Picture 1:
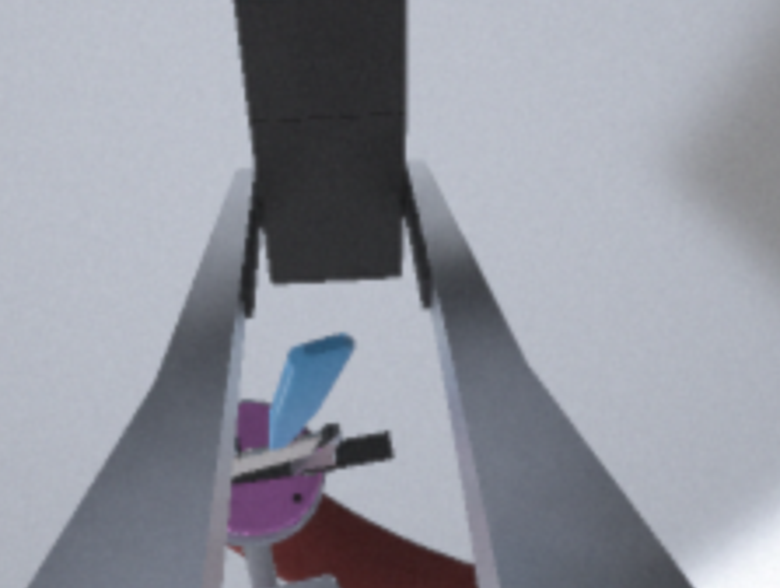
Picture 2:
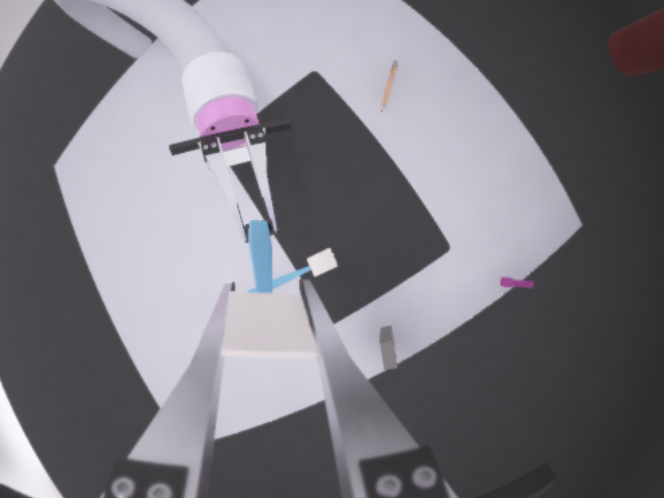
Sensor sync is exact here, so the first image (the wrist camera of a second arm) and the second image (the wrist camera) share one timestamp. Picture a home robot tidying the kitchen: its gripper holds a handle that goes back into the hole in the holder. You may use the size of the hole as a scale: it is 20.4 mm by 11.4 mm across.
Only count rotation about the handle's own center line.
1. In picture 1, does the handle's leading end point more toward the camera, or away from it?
Toward
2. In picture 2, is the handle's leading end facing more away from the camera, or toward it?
Away
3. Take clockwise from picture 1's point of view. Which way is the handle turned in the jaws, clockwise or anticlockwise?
Anticlockwise
